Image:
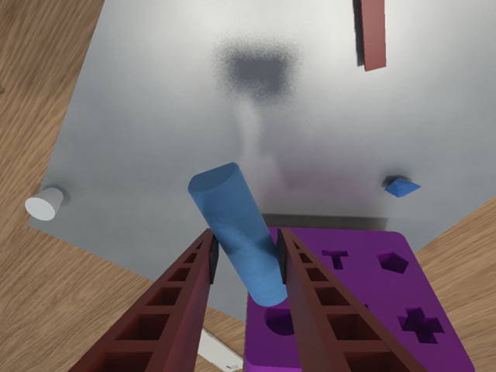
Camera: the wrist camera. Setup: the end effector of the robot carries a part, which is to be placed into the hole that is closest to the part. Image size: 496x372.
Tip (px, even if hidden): (272, 288)
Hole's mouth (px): (283, 317)
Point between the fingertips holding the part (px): (248, 241)
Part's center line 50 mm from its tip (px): (232, 213)
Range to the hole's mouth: 18.6 cm
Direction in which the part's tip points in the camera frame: [0.37, 0.78, 0.51]

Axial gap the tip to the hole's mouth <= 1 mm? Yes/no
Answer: No
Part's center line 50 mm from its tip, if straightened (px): (277, 206)
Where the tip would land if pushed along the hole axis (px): (269, 322)

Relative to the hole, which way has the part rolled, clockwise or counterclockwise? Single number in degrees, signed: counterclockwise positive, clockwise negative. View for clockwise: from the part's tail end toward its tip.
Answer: 3

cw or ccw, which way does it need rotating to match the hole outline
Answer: cw

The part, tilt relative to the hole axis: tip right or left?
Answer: Right

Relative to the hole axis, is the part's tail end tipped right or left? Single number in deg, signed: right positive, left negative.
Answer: -21

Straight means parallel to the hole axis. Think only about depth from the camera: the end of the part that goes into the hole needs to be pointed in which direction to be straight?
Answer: Toward the camera

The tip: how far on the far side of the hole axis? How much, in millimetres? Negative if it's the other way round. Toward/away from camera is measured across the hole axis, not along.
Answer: -4

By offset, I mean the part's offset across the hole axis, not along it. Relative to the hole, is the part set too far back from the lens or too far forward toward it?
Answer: Too far forward toward the lens, 4 mm.

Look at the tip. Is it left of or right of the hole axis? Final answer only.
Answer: Left

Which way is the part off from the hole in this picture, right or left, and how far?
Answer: Left, 7 mm
